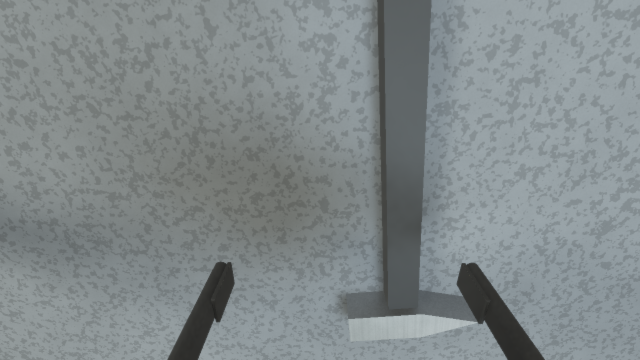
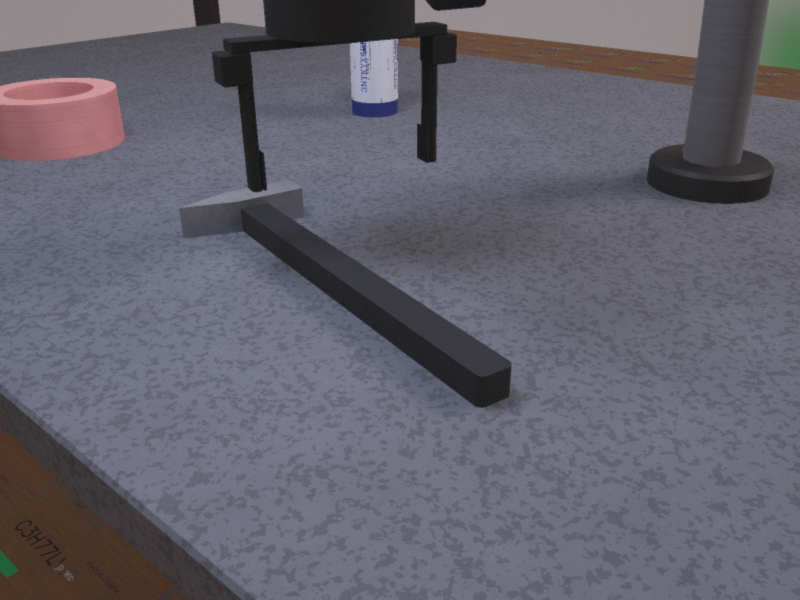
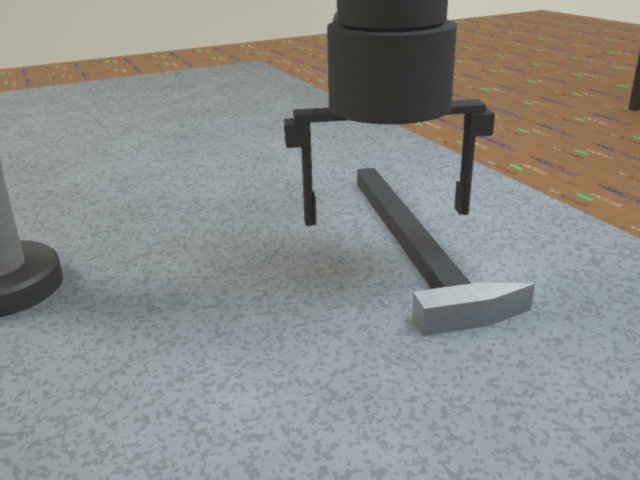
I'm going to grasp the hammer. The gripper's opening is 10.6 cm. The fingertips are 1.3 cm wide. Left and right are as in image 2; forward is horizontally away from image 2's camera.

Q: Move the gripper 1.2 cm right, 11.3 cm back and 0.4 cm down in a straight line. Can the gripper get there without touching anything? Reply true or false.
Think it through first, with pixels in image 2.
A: Path of the gripper's tip: [346, 173] to [357, 253]
Height above the table: 4.9 cm to 4.5 cm
Nothing is in the way.
Answer: true
